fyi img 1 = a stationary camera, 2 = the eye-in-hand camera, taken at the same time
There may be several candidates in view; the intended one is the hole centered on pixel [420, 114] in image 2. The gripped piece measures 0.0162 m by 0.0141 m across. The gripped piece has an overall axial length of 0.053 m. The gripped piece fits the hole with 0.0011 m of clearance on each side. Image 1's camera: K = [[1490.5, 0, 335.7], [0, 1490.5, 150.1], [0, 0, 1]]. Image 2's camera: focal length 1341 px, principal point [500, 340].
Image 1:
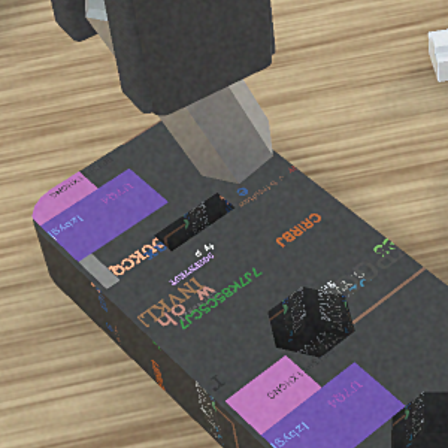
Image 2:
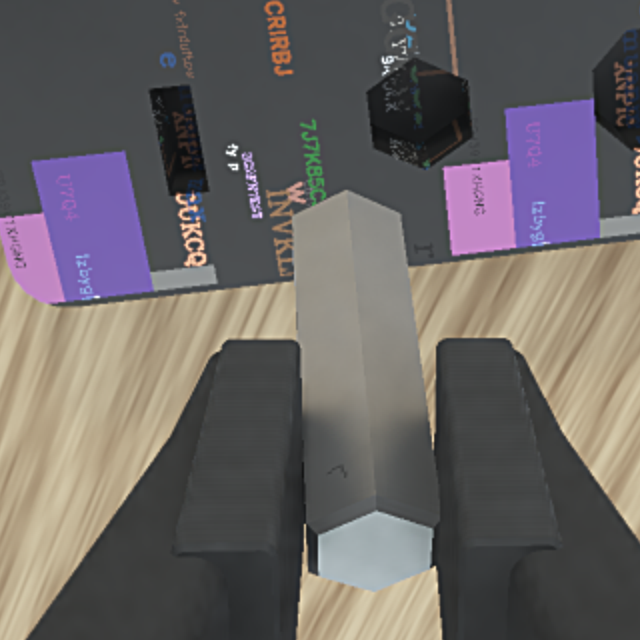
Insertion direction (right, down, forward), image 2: [-0.12, -0.43, 0.89]
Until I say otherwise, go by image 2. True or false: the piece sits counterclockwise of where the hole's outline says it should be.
False.
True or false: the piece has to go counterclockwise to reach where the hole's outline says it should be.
True.
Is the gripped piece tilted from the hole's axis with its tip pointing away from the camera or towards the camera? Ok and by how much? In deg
18° towards
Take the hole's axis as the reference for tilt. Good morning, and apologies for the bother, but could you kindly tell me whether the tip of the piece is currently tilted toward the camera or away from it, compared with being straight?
Toward
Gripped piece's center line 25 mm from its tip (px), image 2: [358, 364]
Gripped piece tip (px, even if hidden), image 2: [345, 233]
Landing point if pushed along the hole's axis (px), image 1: [259, 292]
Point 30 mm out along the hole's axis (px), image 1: [299, 223]
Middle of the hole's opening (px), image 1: [311, 321]
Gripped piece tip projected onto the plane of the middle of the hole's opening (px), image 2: [340, 139]
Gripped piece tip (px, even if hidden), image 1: [237, 150]
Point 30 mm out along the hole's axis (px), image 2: [435, 174]
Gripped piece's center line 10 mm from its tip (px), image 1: [218, 123]
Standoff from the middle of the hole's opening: 42.3 mm
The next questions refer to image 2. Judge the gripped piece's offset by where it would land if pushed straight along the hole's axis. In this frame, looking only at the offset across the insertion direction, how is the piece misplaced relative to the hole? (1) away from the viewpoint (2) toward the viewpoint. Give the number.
1
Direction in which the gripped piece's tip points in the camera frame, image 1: [0.29, 0.51, 0.81]
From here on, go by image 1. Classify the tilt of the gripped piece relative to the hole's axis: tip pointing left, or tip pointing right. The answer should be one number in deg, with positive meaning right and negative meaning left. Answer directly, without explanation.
+15
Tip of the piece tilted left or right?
Right
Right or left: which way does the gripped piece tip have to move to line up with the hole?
Right
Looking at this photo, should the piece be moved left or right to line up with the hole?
It should be moved right.
